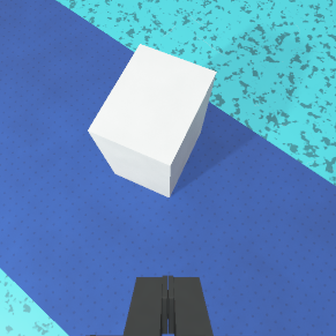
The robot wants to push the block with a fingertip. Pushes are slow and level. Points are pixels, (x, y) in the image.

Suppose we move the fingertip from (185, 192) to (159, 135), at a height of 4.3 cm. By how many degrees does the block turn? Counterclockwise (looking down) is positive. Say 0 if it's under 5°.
-15
